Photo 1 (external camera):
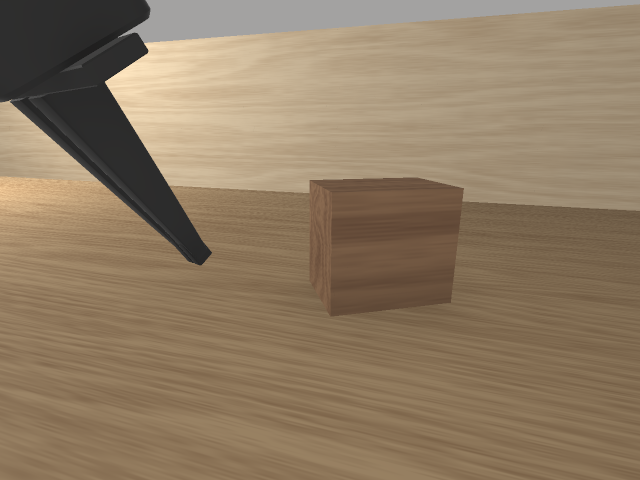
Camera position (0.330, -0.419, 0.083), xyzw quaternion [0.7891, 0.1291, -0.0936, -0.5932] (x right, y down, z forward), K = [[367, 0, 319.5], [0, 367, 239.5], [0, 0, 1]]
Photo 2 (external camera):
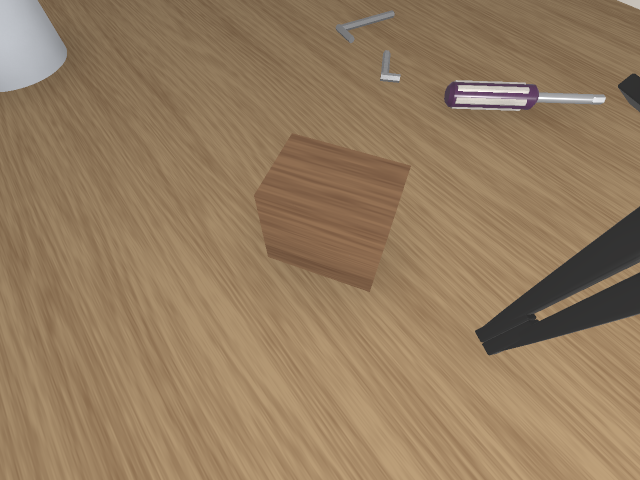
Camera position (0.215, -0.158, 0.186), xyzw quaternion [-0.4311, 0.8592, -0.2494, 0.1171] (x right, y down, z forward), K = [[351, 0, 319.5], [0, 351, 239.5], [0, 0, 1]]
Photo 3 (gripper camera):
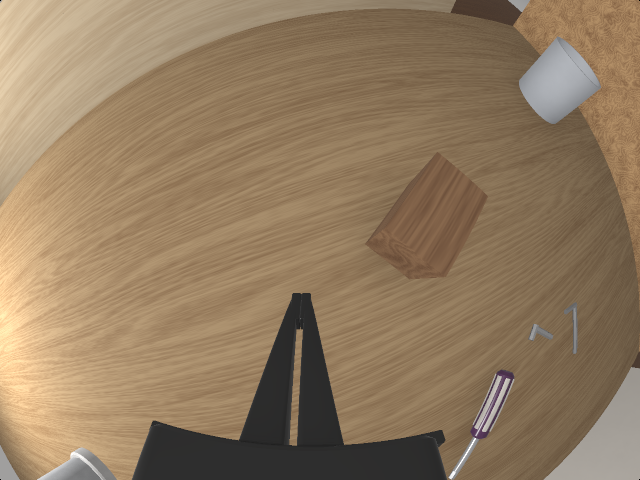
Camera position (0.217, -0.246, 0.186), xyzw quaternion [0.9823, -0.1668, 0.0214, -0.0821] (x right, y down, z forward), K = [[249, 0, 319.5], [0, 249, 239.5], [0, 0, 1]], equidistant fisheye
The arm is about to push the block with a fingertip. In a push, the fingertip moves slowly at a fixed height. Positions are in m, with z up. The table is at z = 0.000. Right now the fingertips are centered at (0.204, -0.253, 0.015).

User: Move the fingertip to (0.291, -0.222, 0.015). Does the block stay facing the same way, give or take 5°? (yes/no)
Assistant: no

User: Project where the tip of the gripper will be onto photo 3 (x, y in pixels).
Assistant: (400, 216)

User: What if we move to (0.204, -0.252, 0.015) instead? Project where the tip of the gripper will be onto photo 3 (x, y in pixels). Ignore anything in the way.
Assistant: (301, 296)
